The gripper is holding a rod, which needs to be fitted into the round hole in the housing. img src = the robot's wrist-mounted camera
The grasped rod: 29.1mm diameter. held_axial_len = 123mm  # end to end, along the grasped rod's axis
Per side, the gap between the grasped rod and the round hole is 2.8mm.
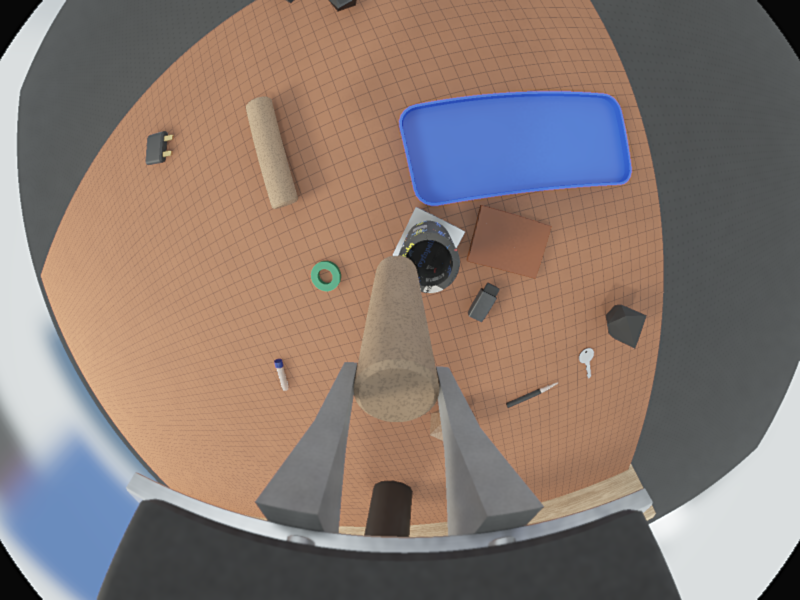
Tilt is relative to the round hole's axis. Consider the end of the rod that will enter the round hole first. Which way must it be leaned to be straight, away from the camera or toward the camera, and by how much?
Away from the camera, 2°

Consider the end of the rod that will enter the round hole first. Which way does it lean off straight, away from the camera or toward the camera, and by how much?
Toward the camera, 2°

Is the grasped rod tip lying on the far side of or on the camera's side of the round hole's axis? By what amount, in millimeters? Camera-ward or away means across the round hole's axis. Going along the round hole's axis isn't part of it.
far side, 11 mm

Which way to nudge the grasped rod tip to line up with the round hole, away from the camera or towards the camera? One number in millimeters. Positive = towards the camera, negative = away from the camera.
11

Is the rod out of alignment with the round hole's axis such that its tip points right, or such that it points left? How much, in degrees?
left, 6°

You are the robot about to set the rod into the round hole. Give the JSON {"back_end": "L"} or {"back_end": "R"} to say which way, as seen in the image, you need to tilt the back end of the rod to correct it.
{"back_end": "L"}

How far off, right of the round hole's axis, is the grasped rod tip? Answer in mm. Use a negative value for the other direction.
-21

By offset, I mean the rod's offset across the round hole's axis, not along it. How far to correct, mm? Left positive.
-21 mm
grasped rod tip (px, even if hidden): [396, 274]
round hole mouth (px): [428, 263]
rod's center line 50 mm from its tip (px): [396, 304]
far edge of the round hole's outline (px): [423, 286]
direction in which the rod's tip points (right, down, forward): [-0.01, -0.41, 0.91]

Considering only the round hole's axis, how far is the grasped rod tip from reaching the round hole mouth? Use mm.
Unclear from nearly end-on: probably 0 to 9 mm. A side view would help.
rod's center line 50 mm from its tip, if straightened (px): [386, 300]
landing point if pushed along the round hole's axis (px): [397, 272]
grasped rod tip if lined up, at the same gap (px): [428, 265]
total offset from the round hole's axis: 24 mm
